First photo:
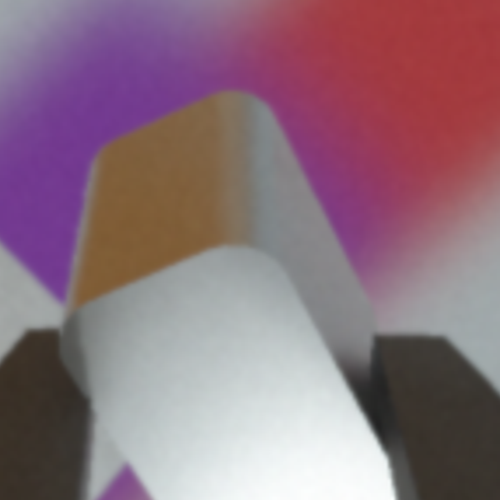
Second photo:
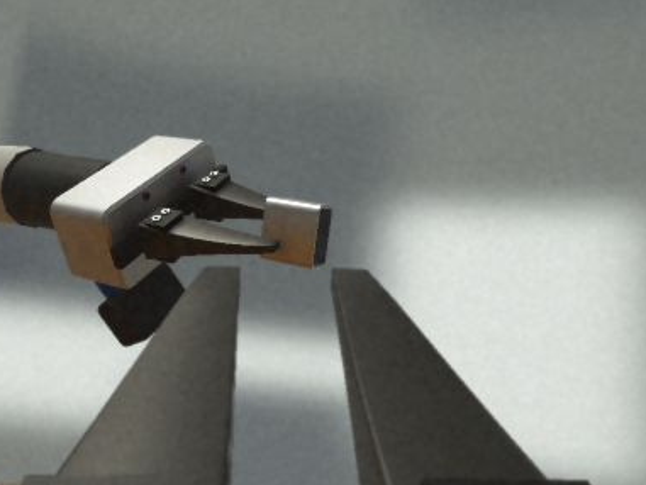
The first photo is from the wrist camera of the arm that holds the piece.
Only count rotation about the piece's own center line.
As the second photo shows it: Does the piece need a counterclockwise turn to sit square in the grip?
Yes
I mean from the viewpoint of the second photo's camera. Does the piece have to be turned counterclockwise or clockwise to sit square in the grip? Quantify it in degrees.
Counterclockwise, 28°
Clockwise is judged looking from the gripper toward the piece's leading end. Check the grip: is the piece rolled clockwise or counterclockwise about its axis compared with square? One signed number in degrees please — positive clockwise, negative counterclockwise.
-28
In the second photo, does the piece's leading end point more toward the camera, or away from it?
Toward
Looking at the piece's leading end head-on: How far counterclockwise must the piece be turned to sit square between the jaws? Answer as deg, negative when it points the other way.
+28
